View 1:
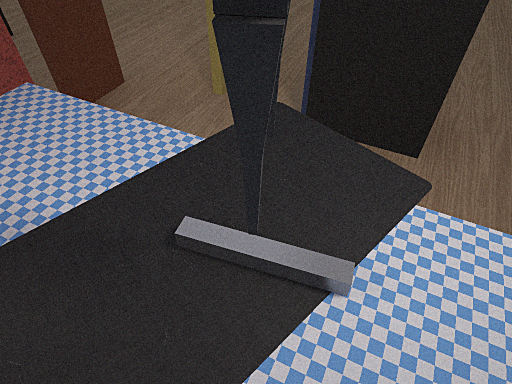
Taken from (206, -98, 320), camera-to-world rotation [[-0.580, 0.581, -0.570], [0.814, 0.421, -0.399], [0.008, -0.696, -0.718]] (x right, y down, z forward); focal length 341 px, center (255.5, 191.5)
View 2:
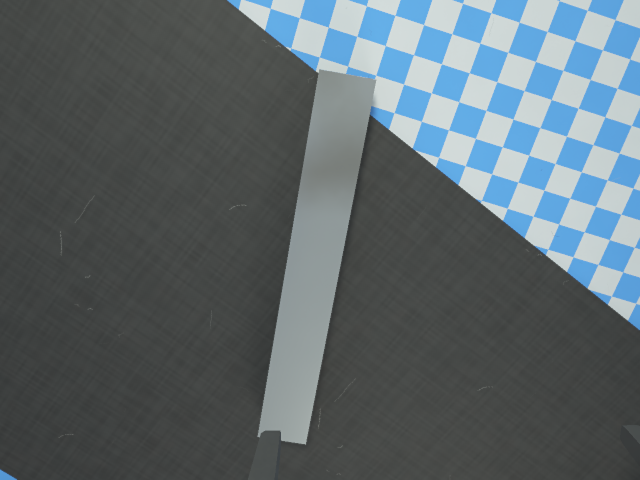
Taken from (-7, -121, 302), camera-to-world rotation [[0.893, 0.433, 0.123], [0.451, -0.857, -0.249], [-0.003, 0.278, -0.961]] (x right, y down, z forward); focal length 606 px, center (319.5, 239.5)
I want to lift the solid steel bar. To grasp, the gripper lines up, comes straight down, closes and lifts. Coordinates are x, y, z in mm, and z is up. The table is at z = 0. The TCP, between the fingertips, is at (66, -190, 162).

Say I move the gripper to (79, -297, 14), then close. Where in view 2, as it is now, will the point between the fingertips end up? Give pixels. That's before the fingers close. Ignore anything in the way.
(317, 437)

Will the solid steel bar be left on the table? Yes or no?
Yes

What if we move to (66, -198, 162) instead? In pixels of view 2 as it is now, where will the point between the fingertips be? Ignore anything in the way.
(436, 456)

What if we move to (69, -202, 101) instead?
(407, 364)

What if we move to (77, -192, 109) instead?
(445, 362)

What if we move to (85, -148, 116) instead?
(537, 273)

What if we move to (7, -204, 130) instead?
(241, 333)

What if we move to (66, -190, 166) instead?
(455, 443)
